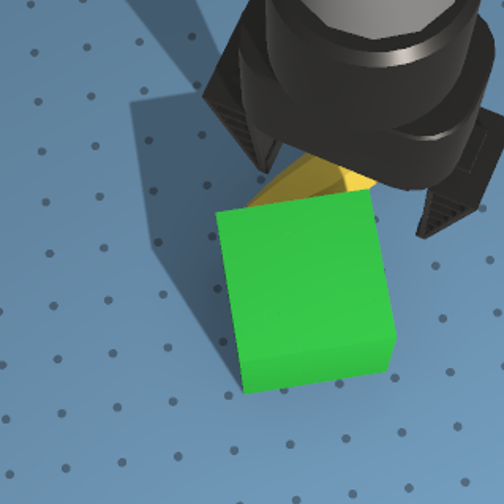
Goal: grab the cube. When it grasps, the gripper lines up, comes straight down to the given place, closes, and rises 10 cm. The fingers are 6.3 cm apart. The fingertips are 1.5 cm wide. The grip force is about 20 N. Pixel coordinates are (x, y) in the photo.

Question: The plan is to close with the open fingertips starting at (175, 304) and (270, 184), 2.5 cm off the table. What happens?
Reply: It slips out as the fingers close.
